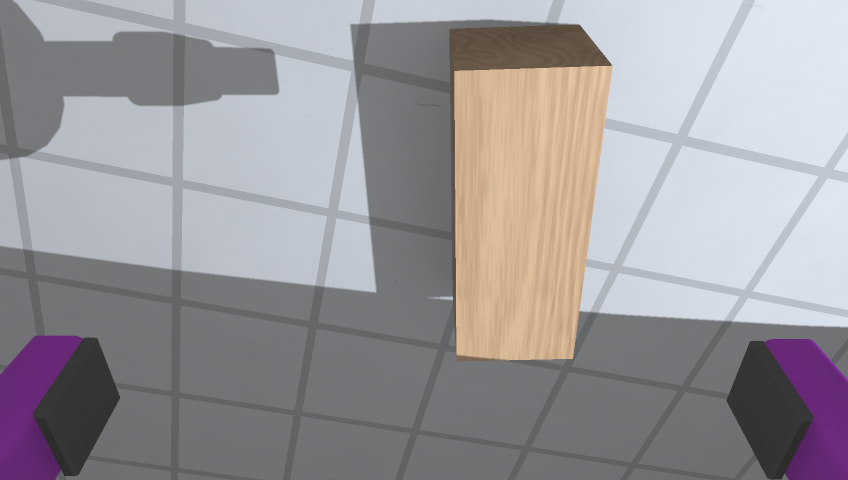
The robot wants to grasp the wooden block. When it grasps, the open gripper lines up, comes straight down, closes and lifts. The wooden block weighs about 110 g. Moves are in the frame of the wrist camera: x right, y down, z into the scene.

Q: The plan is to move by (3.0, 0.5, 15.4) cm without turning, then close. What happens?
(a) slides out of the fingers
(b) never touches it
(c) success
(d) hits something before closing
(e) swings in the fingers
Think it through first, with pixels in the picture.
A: Open fingertips: (380, 301) and (617, 302)
Their height above the table: 1.0 cm
Way in: clear.
The fingers overlap it by 3.2 cm from their tips.
Width at the pads: 4.1 cm
Once gripped, the pads press on it head-on.
Weight: about 110 g
Center of mass: (514, 202), 5.2 cm horizontally from the middle of where it's gripped
The pads can hold that.
Answer: c

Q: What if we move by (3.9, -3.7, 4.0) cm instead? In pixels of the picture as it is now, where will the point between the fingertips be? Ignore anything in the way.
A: (601, 159)

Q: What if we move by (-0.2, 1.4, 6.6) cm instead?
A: (414, 371)

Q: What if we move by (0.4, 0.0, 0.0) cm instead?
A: (447, 369)
